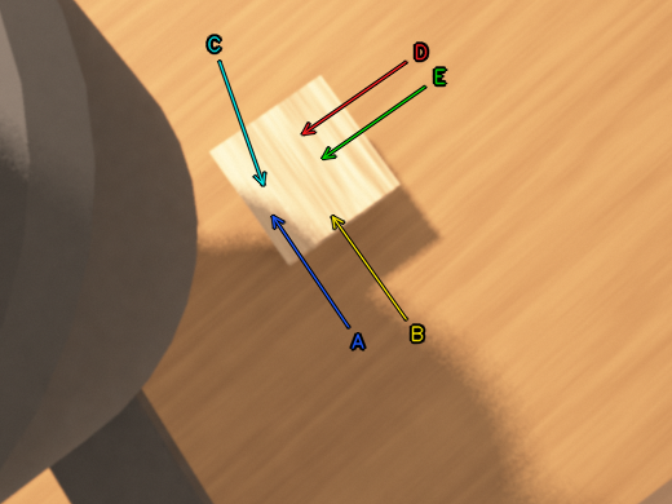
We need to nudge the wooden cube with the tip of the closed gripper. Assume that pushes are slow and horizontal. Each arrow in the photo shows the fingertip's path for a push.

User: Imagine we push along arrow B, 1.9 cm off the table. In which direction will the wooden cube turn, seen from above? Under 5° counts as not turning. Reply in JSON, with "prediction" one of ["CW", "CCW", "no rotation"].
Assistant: {"prediction": "no rotation"}
